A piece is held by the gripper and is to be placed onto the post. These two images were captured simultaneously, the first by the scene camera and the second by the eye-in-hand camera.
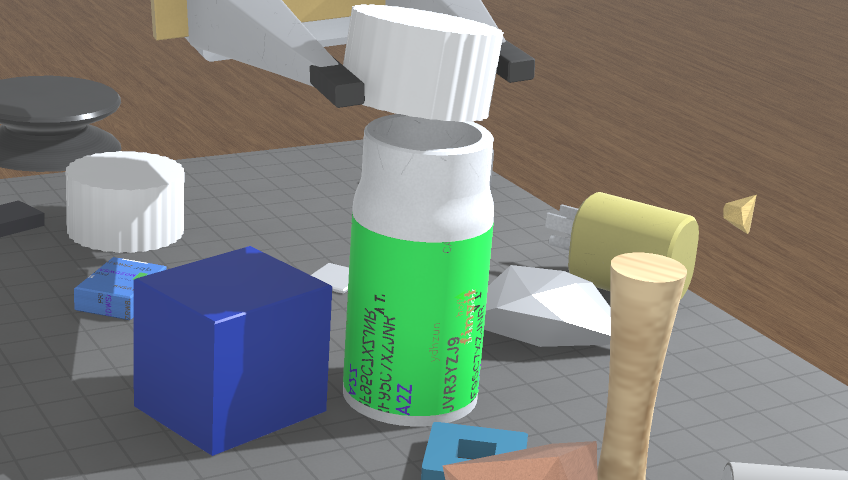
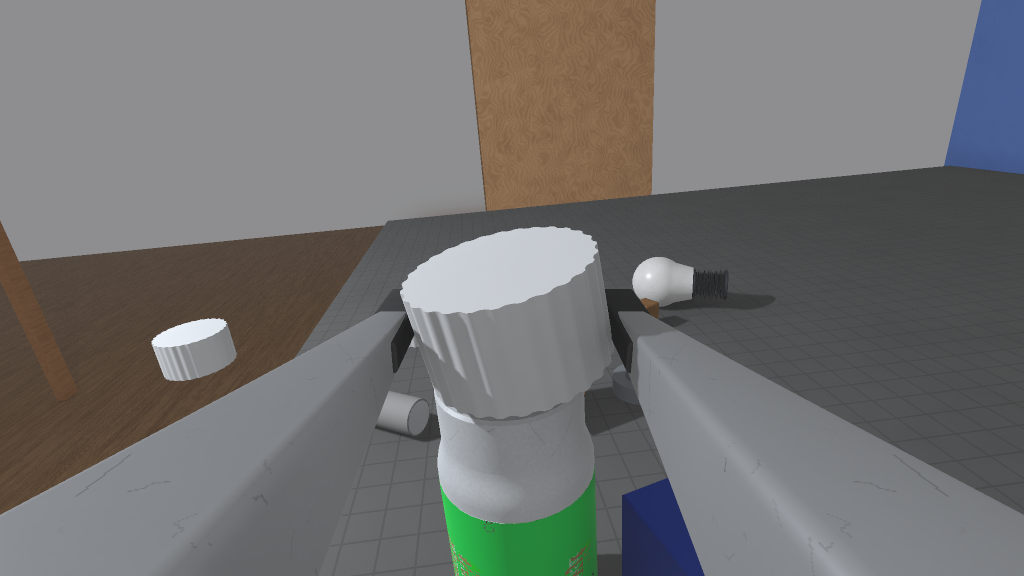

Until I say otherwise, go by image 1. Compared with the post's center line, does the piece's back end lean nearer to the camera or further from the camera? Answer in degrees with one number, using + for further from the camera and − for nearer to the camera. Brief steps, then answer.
If it were straight, the piece would be seen about 73° from end-on
It's seen about 80° from end-on
Its back end leans 80 - 73 = 7° further from the camera, so its leading end points nearer to the camera
So: 7

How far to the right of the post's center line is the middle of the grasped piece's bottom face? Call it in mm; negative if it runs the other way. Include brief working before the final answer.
Leading end at (413, 103), post at (429, 131)
Gap along the axis ≈ 8.8 mm
Pushed straight on, it lands at (412, 128)
Its miss has a component of 17.1 px to the left
Scale that way ≈ 3.02 px/mm
Offset = 17.1 / 3.02 = 5.7 mm
So: -5.7

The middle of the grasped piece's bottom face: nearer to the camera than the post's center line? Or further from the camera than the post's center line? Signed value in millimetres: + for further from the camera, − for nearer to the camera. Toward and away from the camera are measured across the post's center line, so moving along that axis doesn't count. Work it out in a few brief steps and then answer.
Image 1: leading end at (413, 103), post at (429, 131)
Image 2: leading end at (521, 356), post at (508, 377)
Let g be the gap along the axis, d the offset away from image 1's camera, and s the offset to the right in image 1
s ≈ -5.7 mm
In image 1 it looks 8.9 mm out along the axis: 0.95 g + 0.3 d = 8.9
In image 2 it looks 5.3 mm out along the axis: 0.86 g - 0.45 d + 0.24 s = 5.3
Solving: g = 8.8 mm, d = 1.9 mm
So: 1.9

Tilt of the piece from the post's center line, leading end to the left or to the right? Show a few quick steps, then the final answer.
Leading end at (413, 103)
20 mm back along its center line: (423, 43)
If it were straight, that would be at (417, 44)
The difference has a component of 6.0 px to the right
At about 3.07 px/mm, that's 6.0 / 3.07 = 2.0 mm
Its back end leans asin(2.0 / 20) = 6° that way, so its leading end points to the left
So: Left
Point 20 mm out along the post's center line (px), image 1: (433, 73)
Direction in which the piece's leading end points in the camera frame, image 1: [-0.17, 0.95, 0.25]
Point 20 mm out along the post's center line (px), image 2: (502, 313)
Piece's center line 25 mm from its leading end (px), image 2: (500, 274)
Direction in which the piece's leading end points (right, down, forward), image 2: [0.22, 0.89, 0.41]
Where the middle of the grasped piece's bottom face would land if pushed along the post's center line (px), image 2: (523, 384)
